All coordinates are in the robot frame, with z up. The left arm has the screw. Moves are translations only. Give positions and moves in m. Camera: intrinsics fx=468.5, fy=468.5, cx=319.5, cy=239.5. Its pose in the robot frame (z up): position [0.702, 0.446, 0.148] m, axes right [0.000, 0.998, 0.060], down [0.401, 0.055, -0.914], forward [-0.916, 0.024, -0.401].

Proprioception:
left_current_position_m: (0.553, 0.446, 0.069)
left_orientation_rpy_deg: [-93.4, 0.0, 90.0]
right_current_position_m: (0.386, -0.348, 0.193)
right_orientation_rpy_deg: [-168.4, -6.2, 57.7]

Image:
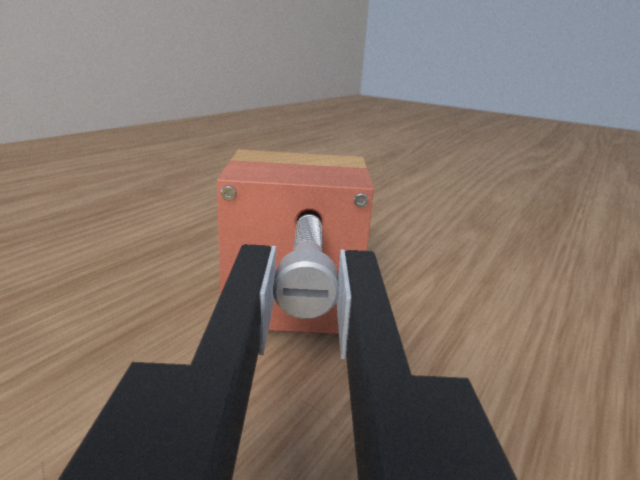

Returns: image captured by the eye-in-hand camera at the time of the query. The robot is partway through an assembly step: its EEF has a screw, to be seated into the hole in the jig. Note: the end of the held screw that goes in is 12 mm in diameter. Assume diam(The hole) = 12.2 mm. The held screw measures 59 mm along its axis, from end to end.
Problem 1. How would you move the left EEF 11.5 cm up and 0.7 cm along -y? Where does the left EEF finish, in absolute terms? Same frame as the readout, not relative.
(0.553, 0.439, 0.184)
